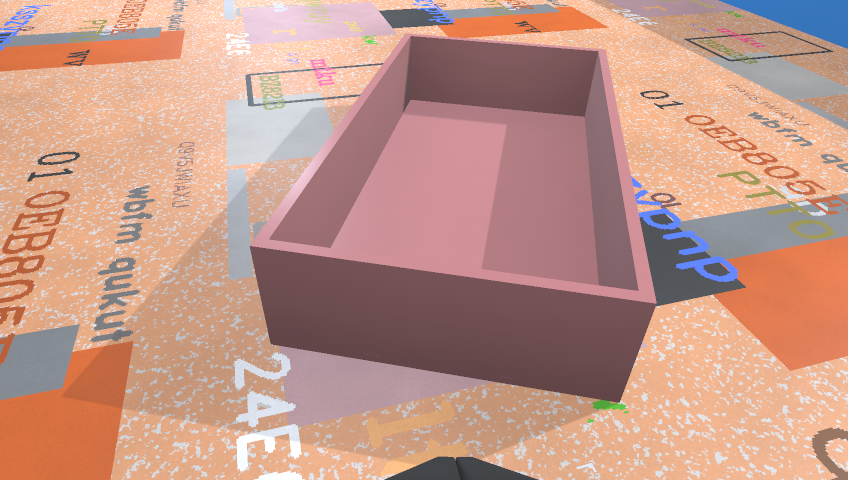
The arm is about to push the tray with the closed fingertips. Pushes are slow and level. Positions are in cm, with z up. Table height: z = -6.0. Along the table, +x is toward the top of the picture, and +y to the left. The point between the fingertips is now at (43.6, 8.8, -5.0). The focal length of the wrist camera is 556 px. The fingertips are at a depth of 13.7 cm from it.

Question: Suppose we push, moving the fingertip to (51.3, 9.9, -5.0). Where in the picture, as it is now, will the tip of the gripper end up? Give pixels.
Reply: (414, 265)

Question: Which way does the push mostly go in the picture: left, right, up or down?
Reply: up

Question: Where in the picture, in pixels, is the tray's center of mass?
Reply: (477, 174)

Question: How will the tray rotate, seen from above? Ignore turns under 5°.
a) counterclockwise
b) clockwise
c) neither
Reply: b
